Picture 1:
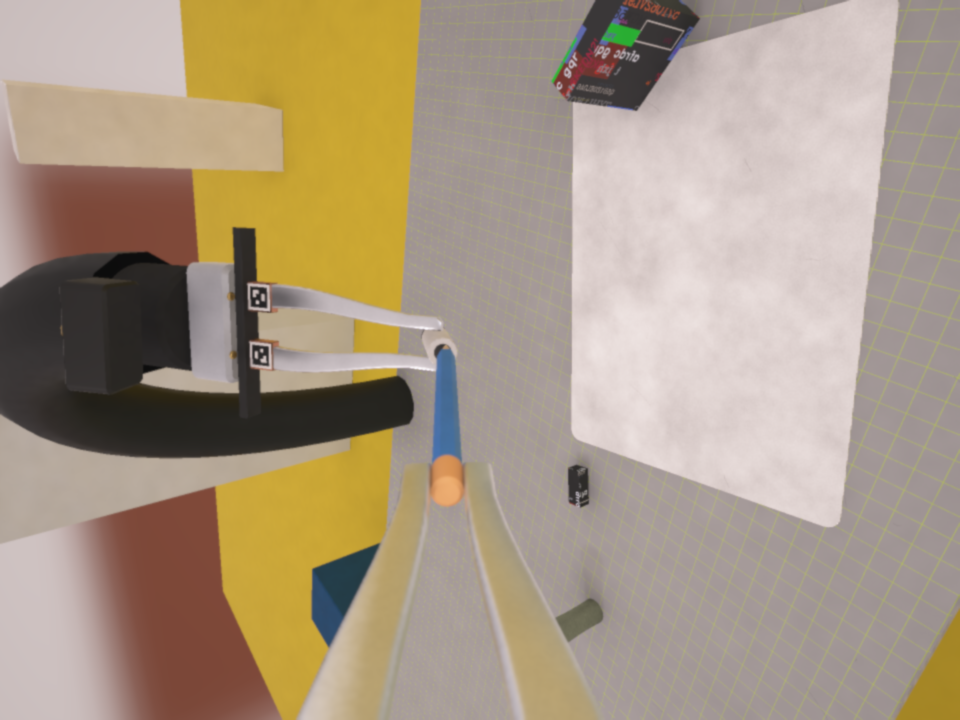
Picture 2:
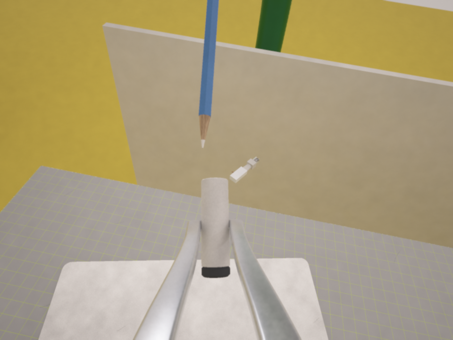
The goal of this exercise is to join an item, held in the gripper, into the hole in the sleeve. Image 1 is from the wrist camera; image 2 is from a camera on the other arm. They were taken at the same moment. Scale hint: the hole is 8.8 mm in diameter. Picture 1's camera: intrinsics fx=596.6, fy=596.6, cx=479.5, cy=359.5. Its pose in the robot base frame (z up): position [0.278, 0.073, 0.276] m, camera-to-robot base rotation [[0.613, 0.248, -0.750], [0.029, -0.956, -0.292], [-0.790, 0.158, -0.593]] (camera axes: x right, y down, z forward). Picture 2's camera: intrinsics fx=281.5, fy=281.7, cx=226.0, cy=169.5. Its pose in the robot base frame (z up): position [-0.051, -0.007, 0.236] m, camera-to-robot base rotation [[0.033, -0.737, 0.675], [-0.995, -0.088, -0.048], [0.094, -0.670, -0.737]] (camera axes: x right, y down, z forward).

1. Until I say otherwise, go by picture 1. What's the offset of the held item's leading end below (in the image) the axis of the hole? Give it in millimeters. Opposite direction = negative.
-7

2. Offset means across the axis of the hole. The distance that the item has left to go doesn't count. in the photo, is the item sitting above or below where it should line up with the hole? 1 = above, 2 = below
1

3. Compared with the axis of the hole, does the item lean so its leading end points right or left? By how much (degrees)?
Right, 5.8°

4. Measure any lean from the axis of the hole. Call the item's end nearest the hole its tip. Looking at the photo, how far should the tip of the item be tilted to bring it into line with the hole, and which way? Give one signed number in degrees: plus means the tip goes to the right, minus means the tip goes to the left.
-5.8°

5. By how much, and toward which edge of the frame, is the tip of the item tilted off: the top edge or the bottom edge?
4.2° toward the top edge

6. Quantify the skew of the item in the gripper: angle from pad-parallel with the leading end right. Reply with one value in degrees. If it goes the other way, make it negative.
0.0
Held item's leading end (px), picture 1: (445, 346)
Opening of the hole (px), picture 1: (442, 352)
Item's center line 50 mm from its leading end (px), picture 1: (446, 379)
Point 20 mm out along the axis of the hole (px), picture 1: (447, 360)
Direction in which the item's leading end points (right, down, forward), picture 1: [-0.06, -0.27, 0.96]
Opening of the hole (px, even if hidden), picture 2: (214, 180)
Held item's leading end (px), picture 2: (202, 148)
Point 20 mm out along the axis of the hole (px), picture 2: (214, 145)
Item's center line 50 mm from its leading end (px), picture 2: (208, 63)
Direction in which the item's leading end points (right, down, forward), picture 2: [-0.06, 0.99, -0.14]
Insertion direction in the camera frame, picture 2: [0.02, 0.97, -0.23]
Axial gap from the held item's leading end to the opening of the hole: 18 mm
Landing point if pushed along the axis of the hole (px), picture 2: (202, 180)
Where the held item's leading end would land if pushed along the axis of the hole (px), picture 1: (442, 339)

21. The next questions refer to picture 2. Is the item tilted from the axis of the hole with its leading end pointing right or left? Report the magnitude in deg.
Left, 4.3°

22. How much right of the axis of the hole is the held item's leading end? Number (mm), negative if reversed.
-7

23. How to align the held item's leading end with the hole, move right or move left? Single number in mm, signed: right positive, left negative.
7
